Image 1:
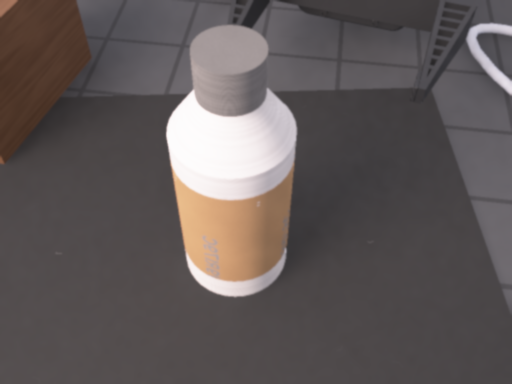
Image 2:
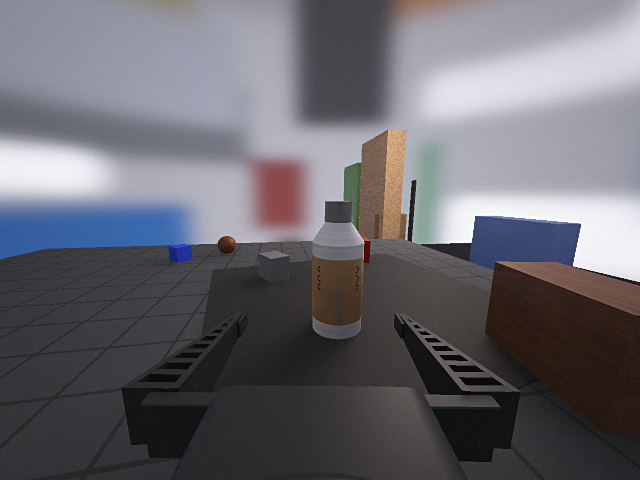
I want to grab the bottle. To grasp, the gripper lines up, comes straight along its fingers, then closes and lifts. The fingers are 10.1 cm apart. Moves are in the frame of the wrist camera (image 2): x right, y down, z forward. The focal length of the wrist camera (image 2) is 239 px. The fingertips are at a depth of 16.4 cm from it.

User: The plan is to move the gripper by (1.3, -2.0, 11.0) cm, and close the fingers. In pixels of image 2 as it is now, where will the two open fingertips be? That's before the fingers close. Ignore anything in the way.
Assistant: (287, 269) and (375, 270)

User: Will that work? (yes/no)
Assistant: yes

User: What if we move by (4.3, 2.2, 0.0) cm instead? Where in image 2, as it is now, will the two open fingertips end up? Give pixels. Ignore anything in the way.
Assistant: (309, 350) and (456, 351)

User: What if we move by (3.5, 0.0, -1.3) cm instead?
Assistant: (295, 325) and (455, 326)
